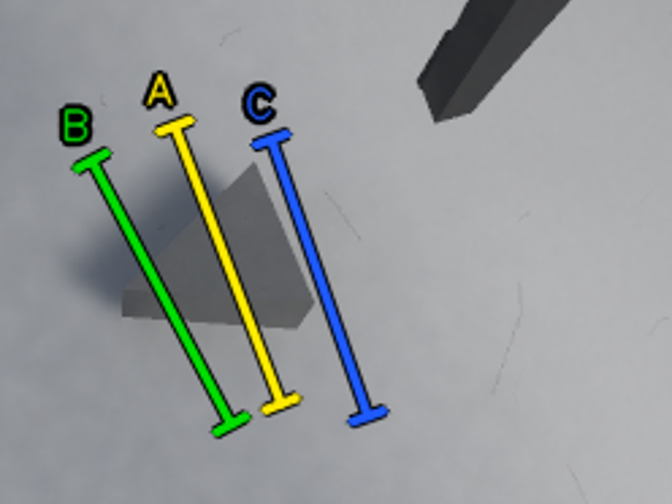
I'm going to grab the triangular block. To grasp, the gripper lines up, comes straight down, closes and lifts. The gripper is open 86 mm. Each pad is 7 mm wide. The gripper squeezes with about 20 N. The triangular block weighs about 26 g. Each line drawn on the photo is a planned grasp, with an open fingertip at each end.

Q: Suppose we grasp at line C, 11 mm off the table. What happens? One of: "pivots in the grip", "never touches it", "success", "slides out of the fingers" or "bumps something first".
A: never touches it
